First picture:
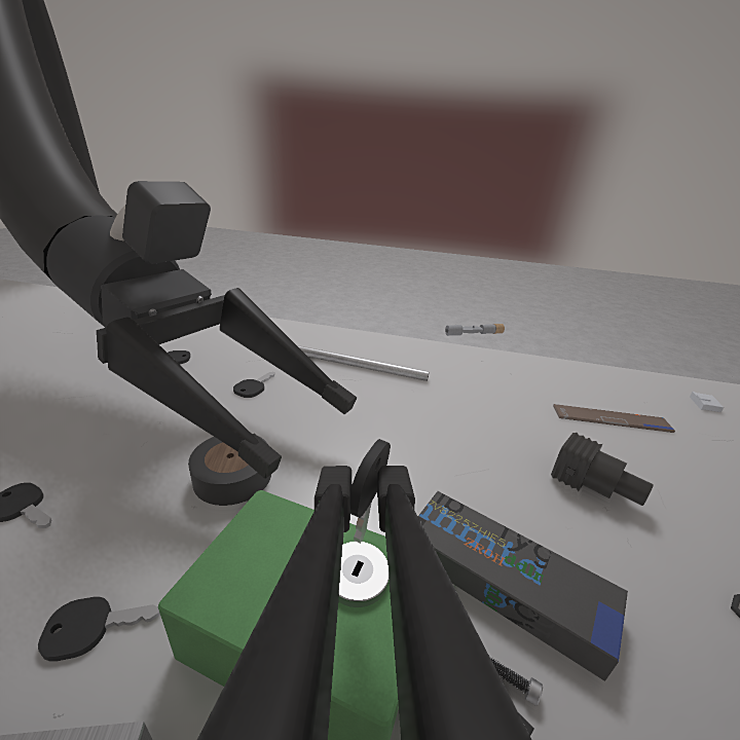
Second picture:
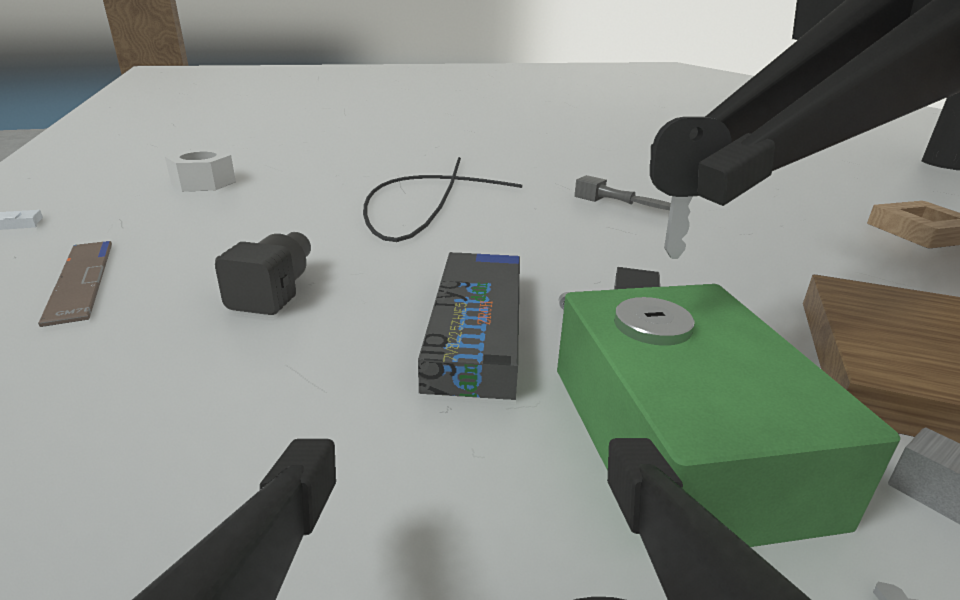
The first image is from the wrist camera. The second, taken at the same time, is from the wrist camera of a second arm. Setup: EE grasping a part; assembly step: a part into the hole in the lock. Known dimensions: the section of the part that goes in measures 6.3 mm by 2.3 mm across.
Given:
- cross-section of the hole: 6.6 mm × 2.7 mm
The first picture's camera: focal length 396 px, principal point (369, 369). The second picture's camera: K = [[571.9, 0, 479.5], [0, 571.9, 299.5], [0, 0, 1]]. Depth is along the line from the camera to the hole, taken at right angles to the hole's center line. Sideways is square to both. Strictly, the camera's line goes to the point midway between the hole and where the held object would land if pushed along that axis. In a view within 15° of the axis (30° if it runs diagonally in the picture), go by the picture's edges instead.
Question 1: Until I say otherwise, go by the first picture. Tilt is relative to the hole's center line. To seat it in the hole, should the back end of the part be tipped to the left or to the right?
left
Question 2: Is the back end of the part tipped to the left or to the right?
right
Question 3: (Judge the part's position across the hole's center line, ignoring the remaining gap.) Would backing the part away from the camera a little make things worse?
No
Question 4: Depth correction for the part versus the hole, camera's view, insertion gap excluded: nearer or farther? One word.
farther
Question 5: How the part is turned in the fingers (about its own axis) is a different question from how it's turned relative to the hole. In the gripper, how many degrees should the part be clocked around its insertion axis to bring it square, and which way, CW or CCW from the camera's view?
26° CCW
